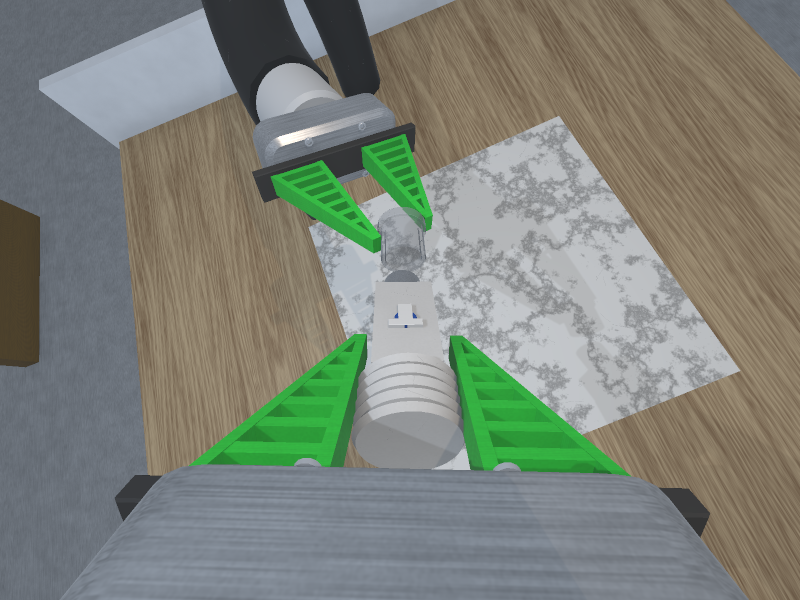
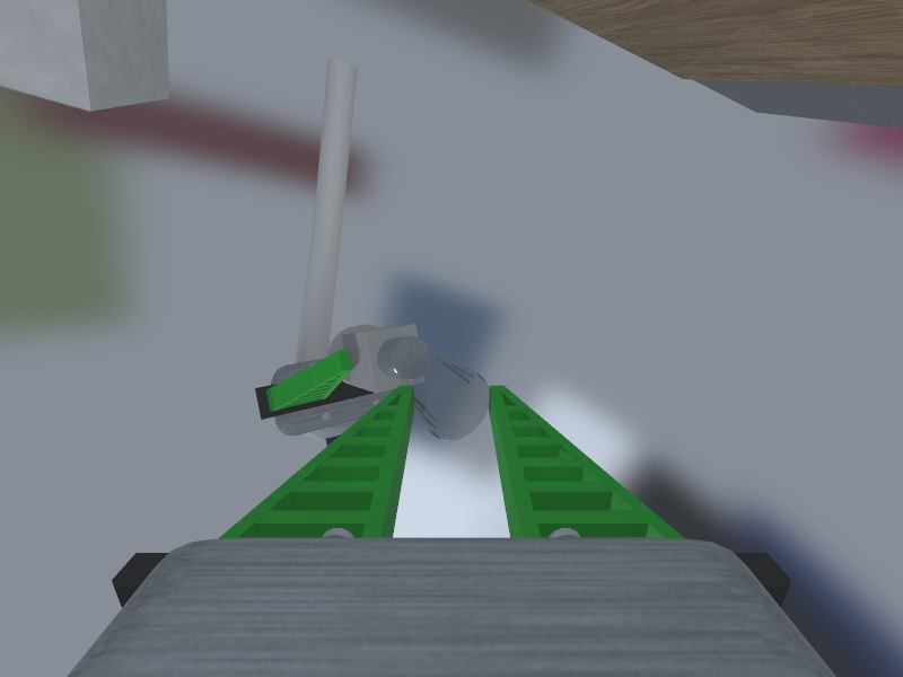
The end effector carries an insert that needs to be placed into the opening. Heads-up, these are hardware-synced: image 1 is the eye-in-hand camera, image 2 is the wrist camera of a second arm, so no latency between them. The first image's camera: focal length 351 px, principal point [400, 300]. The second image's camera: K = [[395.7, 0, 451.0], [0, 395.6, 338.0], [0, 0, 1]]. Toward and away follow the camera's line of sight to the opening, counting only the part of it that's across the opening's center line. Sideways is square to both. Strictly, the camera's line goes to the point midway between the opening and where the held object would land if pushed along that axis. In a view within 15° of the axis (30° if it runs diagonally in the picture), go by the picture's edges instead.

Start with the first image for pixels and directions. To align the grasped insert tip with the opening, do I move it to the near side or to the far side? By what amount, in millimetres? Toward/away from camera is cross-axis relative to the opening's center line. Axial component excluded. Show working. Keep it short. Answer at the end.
The first image: leading end at [402, 284], opening at [403, 259]
The second image: leading end at [412, 358], opening at [427, 379]
Let g be the gap along the axis, d the offset away from the first image's camera, and s the offset to the right in the first image
s ≈ -1.4 mm
In the first image it looks 12.0 mm out along the axis: 0.75 g + 0.66 d = 12.0
In the second image it looks -2.3 mm across the axis (down is positive): -0.71 d - 0.71 s = -2.3
Solving: g = 11.9 mm, d = 4.6 mm
Answer: 4.6 mm to the near side
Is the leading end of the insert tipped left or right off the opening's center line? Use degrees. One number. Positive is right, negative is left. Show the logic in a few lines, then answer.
Leading end at [402, 284]
50 mm back along its center line: [405, 361]
If it were straight, that would be at [407, 383]
The difference has a component of 0.2 px left
At about 2.61 px/mm, that's 0.2 / 2.61 = 0.1 mm
Its rear end leans asin(0.1 / 50) = 0° that way
Answer: 0
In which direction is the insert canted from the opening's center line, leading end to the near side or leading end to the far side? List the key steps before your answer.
If it were straight, the insert would be seen about 53° from end-on
It's seen about 34° from end-on
Its rear end leans 53 - 34 = 19° to the near side, so its leading end points to the far side
Answer: Far side
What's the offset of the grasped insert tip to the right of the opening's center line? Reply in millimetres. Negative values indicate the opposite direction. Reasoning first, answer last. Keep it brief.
Leading end at [402, 284], opening at [403, 259]
Gap along the axis ≈ 12.0 mm
Pushed straight in, it lands at [401, 265]
Its miss has a component of 2.8 px left
Scale that way ≈ 2.02 px/mm
Offset = 2.8 / 2.02 = 1.4 mm
Answer: -1.4
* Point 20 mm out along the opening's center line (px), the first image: [405, 292]
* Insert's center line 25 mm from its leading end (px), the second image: [391, 357]
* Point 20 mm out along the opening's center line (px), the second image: [407, 361]
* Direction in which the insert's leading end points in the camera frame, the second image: [0.47, -0.02, -0.88]
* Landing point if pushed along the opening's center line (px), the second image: [425, 368]
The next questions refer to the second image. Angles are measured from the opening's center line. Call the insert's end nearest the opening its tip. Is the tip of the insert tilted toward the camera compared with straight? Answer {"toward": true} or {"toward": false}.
{"toward": true}
